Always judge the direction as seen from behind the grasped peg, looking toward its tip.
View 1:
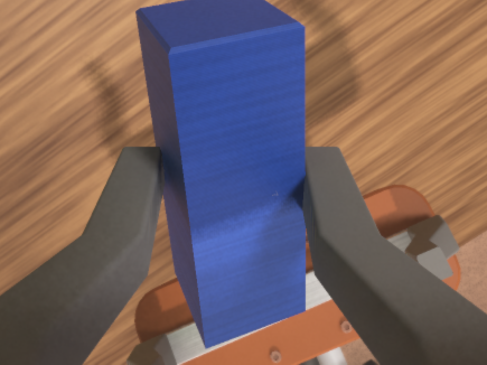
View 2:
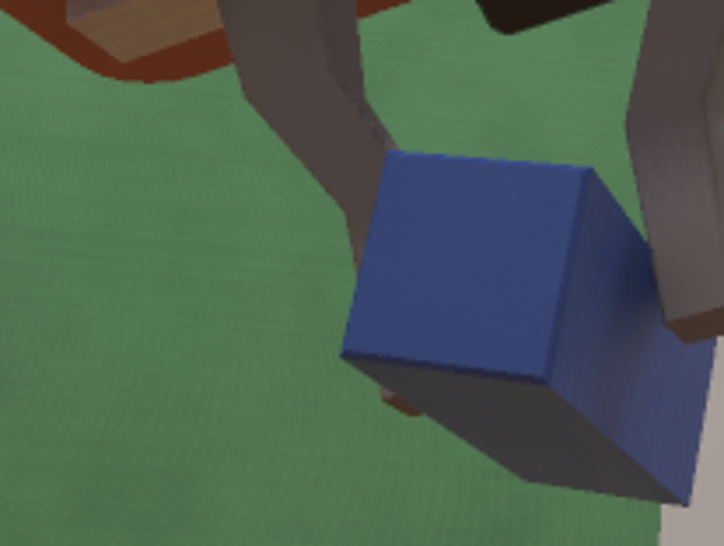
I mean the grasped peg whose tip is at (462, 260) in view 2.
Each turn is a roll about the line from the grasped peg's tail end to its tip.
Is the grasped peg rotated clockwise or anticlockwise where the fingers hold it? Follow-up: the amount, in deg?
anticlockwise, 21 degrees
